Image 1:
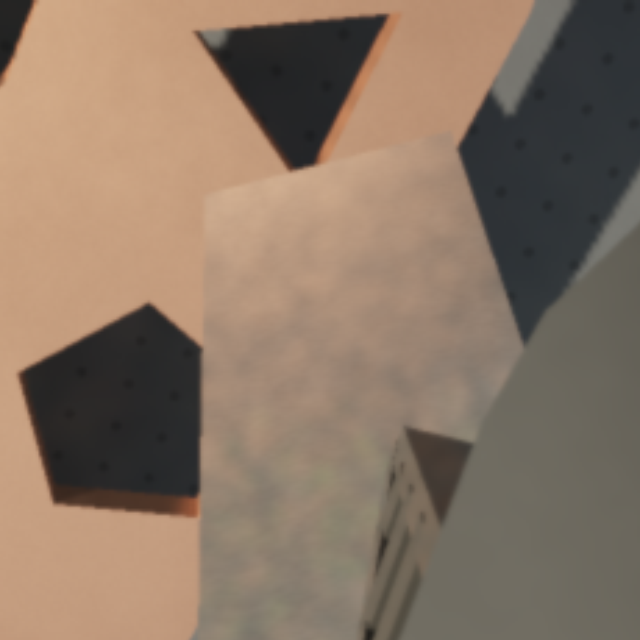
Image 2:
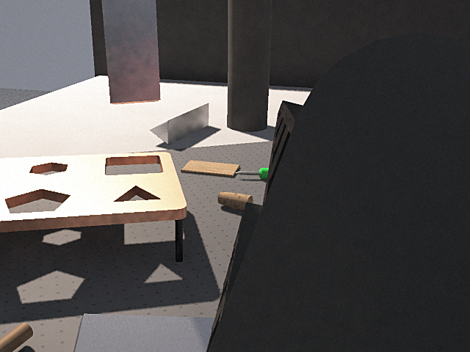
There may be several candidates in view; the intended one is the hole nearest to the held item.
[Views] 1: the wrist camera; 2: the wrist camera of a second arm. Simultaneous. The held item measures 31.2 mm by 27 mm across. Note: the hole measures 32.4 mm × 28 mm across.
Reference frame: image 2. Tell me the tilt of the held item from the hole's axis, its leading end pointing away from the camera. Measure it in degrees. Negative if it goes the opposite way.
-2
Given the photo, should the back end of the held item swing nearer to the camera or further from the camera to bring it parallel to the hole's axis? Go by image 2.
Nearer
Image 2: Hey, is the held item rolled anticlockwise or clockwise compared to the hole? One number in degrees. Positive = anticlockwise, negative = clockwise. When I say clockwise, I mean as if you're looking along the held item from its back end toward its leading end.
10
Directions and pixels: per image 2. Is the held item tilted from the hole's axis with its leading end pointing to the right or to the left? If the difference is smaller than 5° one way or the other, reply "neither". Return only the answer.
neither
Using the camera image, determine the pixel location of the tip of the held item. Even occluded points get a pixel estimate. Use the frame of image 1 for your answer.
(342, 227)
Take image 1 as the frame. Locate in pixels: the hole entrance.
(301, 82)
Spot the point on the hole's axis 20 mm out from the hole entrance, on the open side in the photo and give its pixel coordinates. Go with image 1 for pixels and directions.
(312, 122)
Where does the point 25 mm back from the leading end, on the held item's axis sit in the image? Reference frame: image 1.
(355, 304)
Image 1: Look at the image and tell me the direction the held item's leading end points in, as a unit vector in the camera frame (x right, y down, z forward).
[-0.01, -0.56, 0.83]
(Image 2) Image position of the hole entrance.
(136, 195)
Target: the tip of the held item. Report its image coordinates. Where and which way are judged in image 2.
(132, 101)
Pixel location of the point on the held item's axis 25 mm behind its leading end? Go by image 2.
(130, 60)
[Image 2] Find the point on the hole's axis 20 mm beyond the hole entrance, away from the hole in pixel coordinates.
(135, 167)
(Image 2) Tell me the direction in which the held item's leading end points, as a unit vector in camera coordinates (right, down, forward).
[0.00, 0.95, 0.33]
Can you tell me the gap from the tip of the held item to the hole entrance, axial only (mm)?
64.6 mm
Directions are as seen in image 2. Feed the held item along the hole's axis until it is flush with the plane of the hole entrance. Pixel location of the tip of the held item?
(137, 195)
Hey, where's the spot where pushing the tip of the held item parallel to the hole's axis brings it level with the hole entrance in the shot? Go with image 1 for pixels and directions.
(302, 81)
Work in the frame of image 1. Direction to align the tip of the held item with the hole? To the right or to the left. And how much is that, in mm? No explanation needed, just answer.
Left, 0.2 mm
